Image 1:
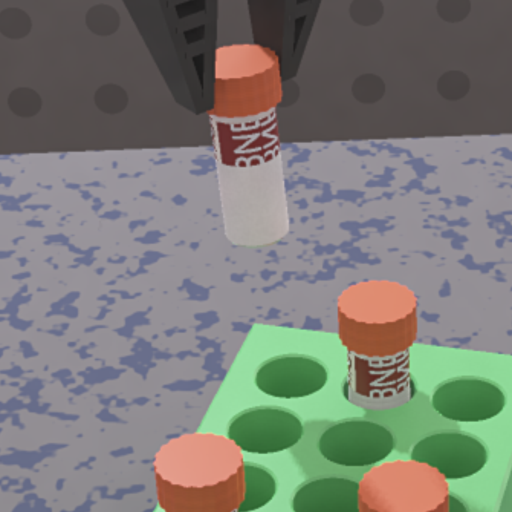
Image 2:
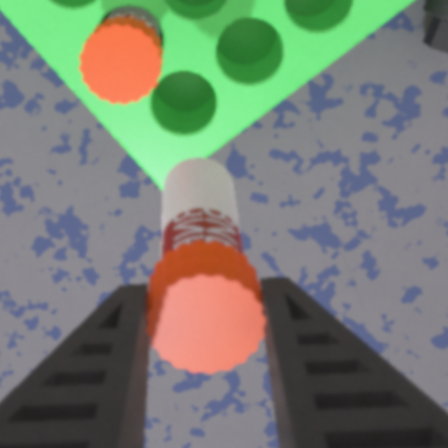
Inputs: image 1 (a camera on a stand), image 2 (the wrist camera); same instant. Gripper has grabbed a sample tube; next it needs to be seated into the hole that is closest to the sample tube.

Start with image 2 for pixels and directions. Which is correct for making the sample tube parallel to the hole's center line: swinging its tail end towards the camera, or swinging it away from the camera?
towards
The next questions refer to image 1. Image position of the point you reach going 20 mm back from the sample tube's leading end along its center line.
(248, 156)
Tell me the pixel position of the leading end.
(258, 234)
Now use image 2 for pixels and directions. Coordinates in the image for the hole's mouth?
(183, 103)
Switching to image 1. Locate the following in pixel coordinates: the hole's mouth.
(291, 375)
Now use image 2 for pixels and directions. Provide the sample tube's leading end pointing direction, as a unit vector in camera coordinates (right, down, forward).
[0.00, -0.33, 0.94]
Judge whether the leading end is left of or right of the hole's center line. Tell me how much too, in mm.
3 mm right
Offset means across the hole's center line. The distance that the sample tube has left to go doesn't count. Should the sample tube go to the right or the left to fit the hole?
It should go to the left.
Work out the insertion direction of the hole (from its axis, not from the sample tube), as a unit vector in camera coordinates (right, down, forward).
[0.02, -0.26, 0.96]
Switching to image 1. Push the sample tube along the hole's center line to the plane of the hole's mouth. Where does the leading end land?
(266, 369)
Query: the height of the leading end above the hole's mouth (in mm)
38
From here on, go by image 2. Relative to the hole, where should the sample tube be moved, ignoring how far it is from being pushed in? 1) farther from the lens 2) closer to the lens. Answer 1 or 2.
2
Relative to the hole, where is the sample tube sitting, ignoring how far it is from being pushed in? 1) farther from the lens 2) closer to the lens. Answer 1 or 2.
1
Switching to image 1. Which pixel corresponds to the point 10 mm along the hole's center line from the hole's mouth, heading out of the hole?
(289, 341)
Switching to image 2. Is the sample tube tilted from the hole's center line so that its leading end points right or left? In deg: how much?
1 degree left
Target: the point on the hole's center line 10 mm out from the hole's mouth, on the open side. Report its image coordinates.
(183, 116)
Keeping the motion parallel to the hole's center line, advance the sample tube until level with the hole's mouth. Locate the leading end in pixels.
(196, 123)
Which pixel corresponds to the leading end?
(198, 186)
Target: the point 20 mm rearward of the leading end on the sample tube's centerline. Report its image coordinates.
(201, 240)
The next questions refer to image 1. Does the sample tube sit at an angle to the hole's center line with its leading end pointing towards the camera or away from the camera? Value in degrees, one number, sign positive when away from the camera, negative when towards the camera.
-3
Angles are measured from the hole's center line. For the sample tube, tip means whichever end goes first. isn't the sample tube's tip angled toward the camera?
yes
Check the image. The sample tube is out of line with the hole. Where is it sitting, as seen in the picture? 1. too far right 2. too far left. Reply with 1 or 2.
2
